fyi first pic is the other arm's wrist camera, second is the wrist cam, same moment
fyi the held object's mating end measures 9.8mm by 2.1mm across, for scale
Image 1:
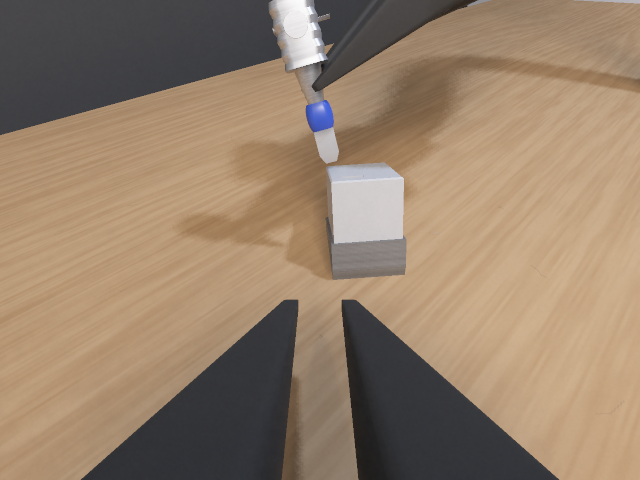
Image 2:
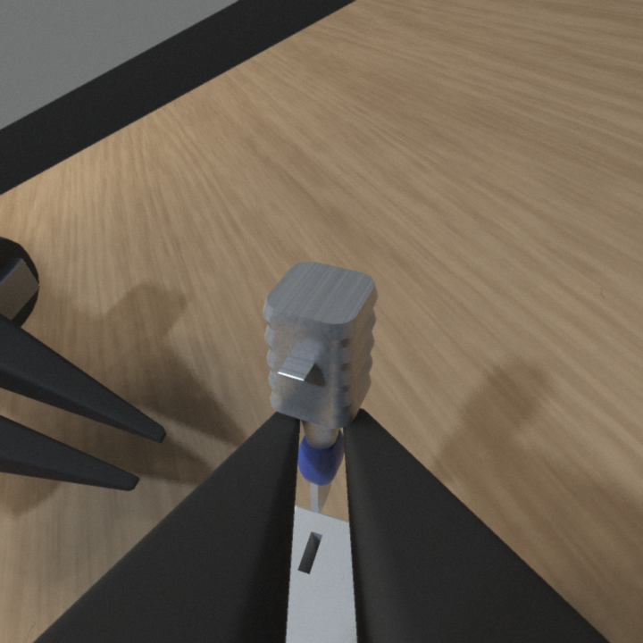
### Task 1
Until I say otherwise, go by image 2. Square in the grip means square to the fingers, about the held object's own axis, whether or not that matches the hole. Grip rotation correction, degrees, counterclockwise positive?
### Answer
+23°
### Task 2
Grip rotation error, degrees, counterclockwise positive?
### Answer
-23°
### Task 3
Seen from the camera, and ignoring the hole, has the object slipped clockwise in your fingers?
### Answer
Yes
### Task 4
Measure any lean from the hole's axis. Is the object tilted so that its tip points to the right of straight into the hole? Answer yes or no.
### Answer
no
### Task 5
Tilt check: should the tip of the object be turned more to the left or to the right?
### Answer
right
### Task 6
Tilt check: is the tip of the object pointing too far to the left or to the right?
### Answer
left
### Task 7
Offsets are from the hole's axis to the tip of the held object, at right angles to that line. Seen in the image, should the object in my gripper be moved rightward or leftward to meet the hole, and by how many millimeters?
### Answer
Leftward, 6.2 mm
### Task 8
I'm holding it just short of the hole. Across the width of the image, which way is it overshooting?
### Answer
To the right.
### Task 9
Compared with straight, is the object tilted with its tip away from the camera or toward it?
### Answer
It's tilted with its tip toward the camera.
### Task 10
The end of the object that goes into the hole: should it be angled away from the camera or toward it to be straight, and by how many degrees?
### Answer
Away from the camera, 9°
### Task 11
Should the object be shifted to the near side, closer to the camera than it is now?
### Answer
Yes
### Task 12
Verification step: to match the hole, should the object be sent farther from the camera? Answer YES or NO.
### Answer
NO
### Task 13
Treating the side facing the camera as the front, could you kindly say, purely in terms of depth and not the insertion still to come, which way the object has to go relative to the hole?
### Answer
Toward the front
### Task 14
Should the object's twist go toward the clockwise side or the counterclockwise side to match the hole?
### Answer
counterclockwise
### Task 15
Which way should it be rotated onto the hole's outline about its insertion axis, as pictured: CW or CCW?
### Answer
CCW
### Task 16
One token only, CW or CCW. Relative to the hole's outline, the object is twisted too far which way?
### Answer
CW
